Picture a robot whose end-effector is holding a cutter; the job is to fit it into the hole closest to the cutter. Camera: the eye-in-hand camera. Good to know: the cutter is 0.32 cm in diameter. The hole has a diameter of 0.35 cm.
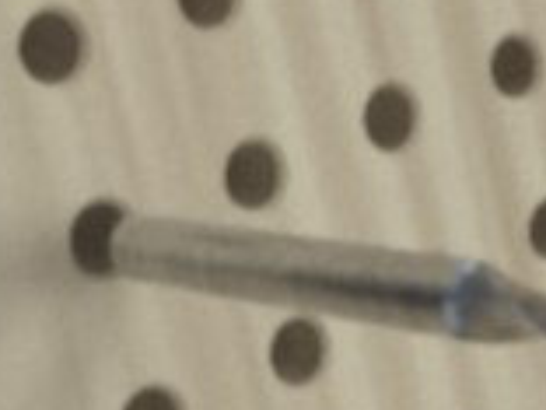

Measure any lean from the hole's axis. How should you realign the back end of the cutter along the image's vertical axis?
Tilt it up
